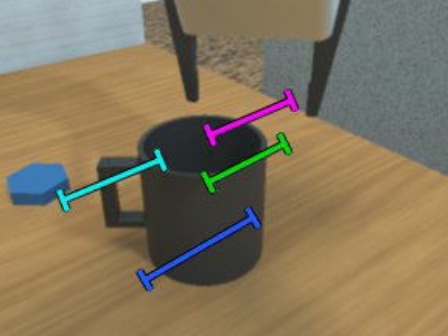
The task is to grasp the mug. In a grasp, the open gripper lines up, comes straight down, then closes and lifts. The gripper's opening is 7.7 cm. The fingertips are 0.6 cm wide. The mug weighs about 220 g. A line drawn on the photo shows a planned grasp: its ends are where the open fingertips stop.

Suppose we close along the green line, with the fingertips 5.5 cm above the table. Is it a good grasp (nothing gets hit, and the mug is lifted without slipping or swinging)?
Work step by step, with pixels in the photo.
Open fingertips: [208, 182] and [284, 143]
Way in: clear.
The fingers overlap it by 2.9 cm from their tips.
Width at the pads: 0.4 cm
Once gripped, the pads press on it head-on.
Weight: about 220 g
Center of mass: [195, 204], 4.4 cm horizontally from the middle of where it's gripped
The pads can hold that.
Answer: Yes
